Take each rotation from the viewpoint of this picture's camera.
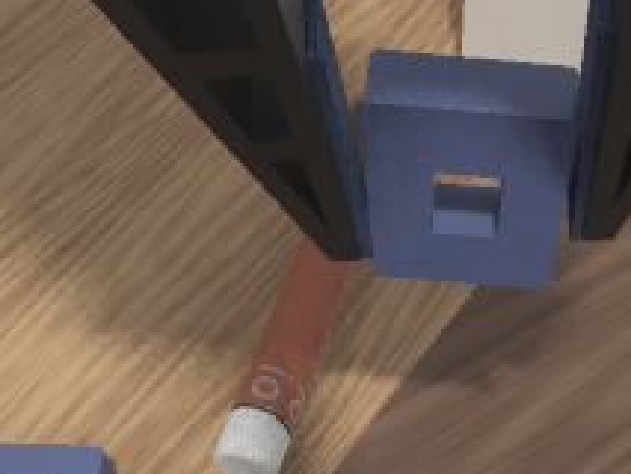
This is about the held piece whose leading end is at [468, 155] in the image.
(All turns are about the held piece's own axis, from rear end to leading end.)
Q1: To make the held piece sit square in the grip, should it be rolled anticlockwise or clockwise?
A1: anticlockwise
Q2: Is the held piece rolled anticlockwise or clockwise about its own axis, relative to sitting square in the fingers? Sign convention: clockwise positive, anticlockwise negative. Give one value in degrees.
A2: +6.4
